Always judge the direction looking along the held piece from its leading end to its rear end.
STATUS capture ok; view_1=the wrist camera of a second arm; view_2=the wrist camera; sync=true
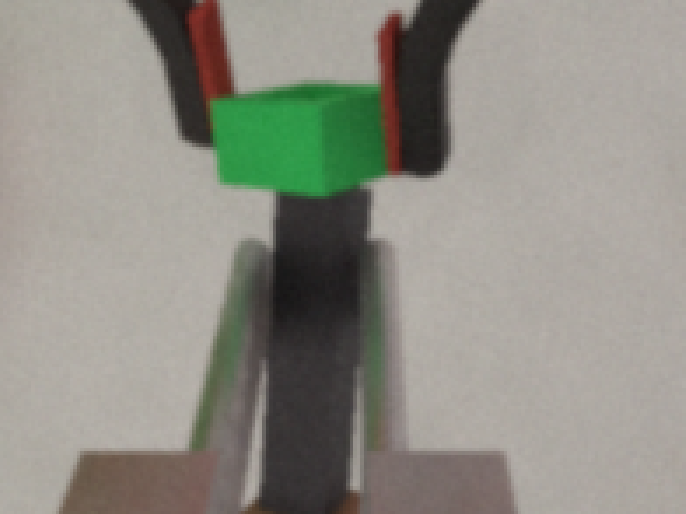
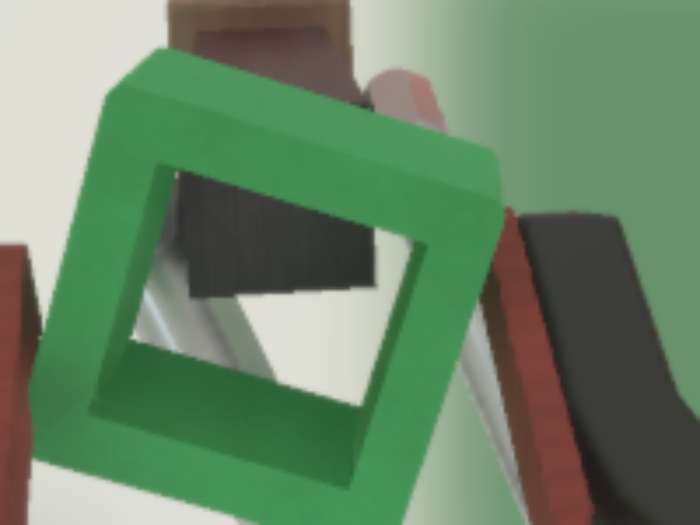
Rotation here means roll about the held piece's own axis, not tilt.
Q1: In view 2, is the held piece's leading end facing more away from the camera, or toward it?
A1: away

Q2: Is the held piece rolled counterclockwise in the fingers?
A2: yes

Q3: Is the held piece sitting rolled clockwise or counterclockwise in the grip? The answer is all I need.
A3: counterclockwise
